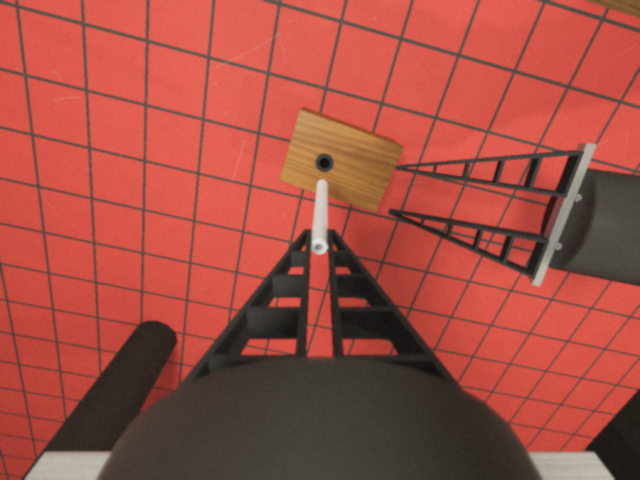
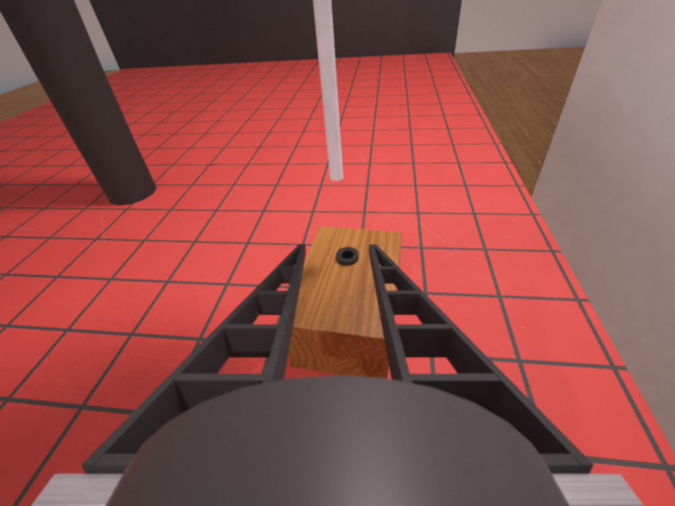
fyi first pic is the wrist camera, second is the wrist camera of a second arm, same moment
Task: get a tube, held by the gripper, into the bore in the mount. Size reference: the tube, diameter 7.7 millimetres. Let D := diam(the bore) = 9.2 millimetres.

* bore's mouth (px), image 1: [324, 163]
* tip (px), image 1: [322, 184]
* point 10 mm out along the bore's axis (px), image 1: [324, 165]
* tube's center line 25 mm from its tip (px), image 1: [321, 194]
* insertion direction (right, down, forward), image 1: [0.01, -0.42, 0.91]
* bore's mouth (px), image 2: [347, 254]
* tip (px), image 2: [336, 177]
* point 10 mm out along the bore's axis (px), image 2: [346, 243]
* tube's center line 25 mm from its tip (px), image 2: [333, 135]
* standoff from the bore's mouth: 0.0590 m
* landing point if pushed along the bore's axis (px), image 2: [342, 252]
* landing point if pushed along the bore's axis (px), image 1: [322, 166]
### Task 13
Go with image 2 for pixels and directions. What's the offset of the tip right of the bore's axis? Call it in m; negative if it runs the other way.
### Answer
-0.0033
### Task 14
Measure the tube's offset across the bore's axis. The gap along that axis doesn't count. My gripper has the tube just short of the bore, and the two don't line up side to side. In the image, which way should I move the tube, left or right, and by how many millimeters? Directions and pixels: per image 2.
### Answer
Right, 3.3 mm
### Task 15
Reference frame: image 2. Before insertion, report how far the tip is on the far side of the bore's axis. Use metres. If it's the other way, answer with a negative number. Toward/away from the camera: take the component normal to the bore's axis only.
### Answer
0.0018
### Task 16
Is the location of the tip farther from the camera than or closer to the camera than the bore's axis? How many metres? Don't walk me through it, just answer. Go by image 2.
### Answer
0.0018 m farther
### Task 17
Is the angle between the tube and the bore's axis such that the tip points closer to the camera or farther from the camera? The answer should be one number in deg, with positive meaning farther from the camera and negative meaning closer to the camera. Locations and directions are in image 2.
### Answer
-1
